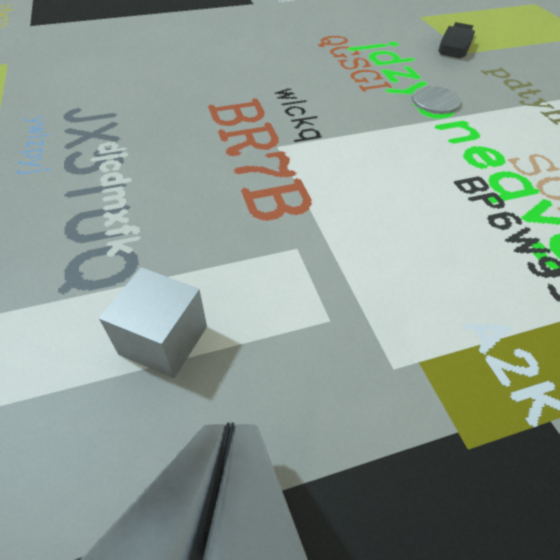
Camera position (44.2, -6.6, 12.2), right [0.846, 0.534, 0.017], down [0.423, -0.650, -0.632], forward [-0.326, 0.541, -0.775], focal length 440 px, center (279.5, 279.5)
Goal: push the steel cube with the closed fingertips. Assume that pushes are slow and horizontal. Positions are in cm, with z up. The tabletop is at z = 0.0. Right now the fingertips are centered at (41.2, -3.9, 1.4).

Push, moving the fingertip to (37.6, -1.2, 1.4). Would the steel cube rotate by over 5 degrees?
Yes
